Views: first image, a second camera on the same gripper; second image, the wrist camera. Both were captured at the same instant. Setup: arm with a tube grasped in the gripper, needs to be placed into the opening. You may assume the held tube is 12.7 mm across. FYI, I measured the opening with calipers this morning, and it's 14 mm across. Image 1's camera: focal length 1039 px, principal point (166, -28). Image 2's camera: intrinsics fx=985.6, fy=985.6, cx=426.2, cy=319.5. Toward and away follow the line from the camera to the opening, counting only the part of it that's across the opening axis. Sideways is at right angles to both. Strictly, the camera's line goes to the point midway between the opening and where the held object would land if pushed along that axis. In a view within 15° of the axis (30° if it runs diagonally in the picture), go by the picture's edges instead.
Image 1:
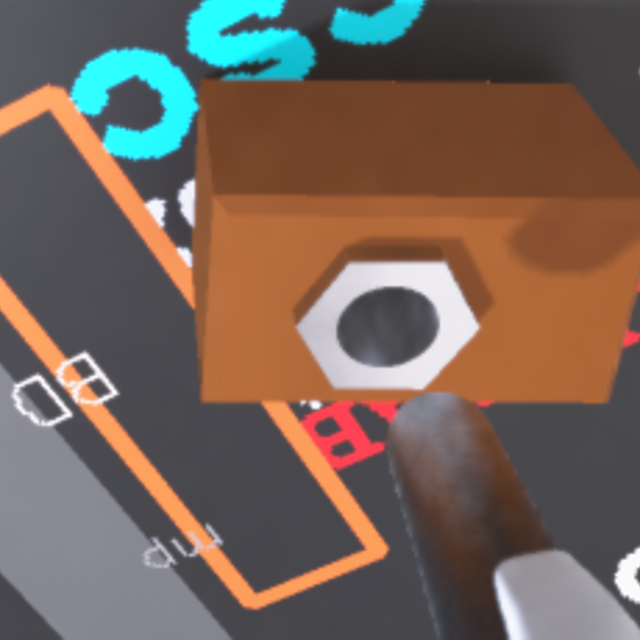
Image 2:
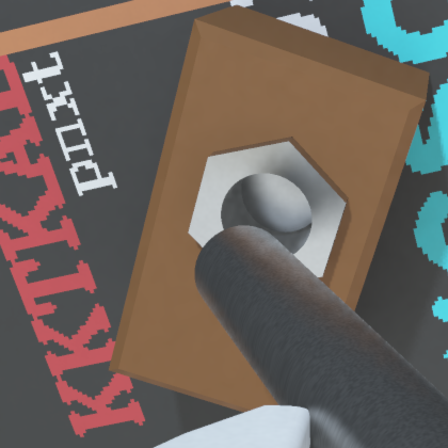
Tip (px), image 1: (441, 446)
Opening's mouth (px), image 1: (388, 327)
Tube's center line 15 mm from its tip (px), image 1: (466, 507)
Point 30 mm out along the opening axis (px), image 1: (449, 523)
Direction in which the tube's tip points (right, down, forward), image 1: [0.09, 0.04, 1.00]
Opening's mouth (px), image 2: (266, 218)
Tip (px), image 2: (241, 271)
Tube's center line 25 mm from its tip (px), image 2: (300, 338)
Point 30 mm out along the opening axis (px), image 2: (225, 282)
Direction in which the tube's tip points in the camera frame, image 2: [-0.42, -0.35, 0.84]
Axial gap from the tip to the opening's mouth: 20.2 mm
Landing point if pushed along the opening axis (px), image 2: (267, 229)
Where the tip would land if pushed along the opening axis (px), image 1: (400, 324)

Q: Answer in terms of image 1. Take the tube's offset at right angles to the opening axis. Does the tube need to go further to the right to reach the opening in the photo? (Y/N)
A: N

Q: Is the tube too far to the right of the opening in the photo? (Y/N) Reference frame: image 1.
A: Y

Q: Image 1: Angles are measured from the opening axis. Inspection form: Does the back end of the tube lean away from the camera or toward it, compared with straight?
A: The back end leans 26° toward the camera.

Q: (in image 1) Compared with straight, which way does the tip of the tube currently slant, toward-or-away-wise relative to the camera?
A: Away from the camera
